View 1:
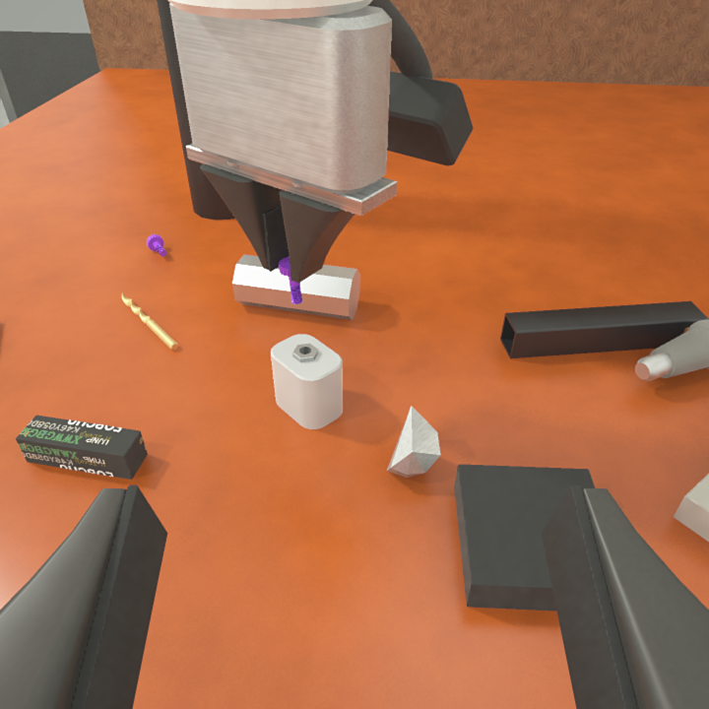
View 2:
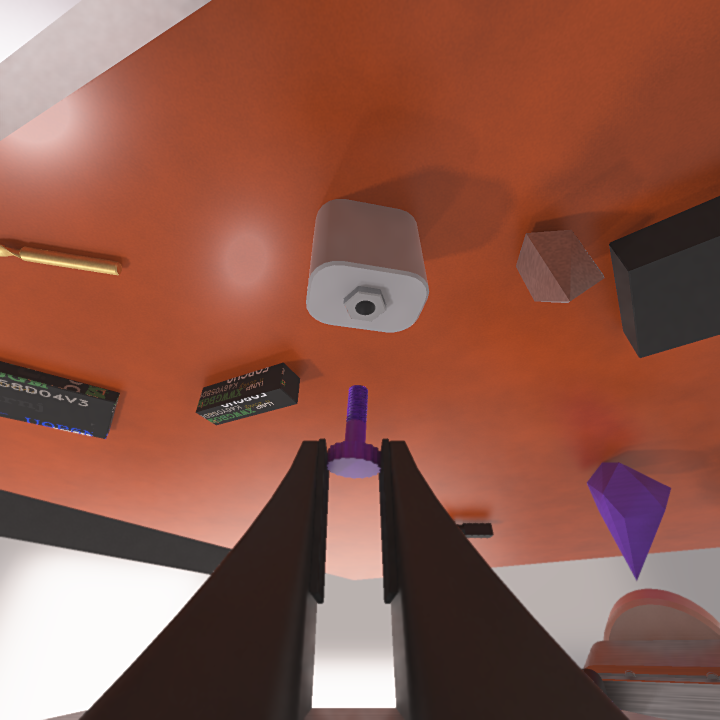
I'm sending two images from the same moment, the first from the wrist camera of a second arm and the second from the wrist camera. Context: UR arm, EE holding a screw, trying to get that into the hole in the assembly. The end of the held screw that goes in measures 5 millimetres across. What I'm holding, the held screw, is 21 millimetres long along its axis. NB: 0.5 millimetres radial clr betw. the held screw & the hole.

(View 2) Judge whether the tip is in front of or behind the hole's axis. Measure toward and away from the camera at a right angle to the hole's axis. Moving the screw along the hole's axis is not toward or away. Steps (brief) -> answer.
View 2: tip at (358, 389), hole at (365, 308)
View 1: tip at (297, 301), hole at (305, 350)
Let g be the gap along the axis, d the offset away from view 2's camera, and s the offset to the right in view 2
s ≈ -2.3 mm
In view 2 it looks 20.4 mm out along the axis: 0.7 g + 0.72 d + 0.01 s = 20.4
In view 1 it looks 22.7 mm out along the axis: 0.79 g - 0.47 d - 0.4 s = 22.7
Solving: g = 28.2 mm, d = 1.0 mm
Answer: behind
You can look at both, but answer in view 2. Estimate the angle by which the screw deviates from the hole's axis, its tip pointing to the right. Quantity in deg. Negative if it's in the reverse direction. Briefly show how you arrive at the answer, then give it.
Tip at (358, 389)
20 mm back along its center line: (353, 466)
If it were straight, that would be at (359, 466)
The difference has a component of 5.8 px to the left
At about 4.55 px/mm, that's 5.8 / 4.55 = 1.3 mm
Its rear end leans asin(1.3 / 20) = 4° that way, so its tip points to the right
Answer: 4
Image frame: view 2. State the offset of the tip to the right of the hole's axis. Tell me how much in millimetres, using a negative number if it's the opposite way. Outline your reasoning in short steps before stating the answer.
Tip at (358, 389), hole at (365, 308)
Gap along the axis ≈ 28.3 mm
Pushed straight in, it lands at (357, 310)
Its miss has a component of 7.6 px to the left
Scale that way ≈ 3.35 px/mm
Offset = 7.6 / 3.35 = 2.3 mm
Answer: -2.3
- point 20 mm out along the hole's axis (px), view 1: (303, 317)
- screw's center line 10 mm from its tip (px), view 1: (294, 283)
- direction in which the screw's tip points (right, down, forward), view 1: [0.06, 0.80, 0.60]
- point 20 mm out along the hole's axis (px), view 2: (366, 361)
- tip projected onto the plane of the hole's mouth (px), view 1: (300, 349)
